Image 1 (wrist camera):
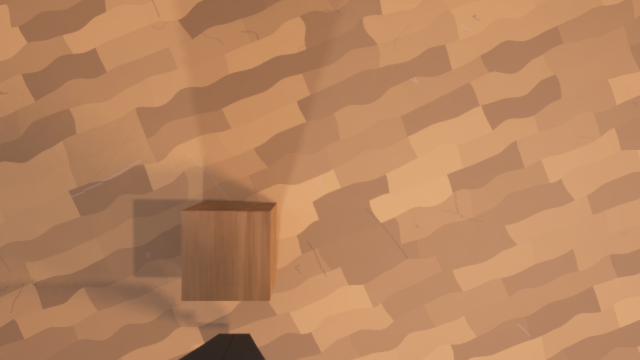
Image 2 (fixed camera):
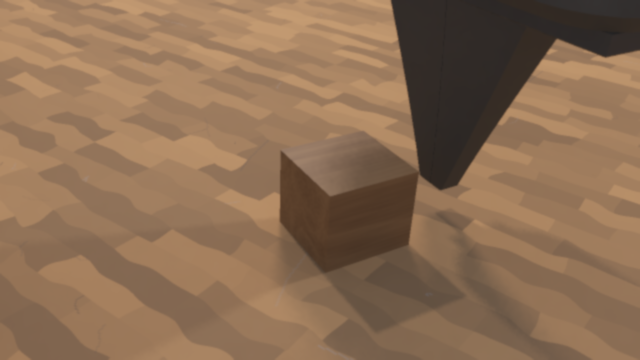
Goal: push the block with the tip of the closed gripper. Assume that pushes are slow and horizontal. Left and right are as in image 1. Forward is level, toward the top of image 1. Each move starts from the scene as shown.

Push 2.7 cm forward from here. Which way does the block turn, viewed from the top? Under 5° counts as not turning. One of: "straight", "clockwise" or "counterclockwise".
straight

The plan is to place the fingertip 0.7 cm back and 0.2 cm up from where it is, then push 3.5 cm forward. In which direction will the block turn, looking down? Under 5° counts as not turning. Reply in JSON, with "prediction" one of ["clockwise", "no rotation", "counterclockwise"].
{"prediction": "no rotation"}

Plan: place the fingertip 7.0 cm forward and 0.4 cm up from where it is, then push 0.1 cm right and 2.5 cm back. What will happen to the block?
It slides along with almost no turn.

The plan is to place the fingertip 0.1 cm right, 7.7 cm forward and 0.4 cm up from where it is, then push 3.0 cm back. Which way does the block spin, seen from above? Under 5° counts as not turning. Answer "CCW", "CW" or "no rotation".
no rotation

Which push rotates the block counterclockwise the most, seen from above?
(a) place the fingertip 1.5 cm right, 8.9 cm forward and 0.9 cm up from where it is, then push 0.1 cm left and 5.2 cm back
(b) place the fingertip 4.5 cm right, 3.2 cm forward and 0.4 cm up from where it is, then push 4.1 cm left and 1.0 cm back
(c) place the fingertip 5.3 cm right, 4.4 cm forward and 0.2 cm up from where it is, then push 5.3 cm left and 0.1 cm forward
(c)

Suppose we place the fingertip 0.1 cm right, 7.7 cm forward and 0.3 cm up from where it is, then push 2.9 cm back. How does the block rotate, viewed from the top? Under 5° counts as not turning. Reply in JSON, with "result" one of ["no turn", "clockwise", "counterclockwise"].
{"result": "no turn"}
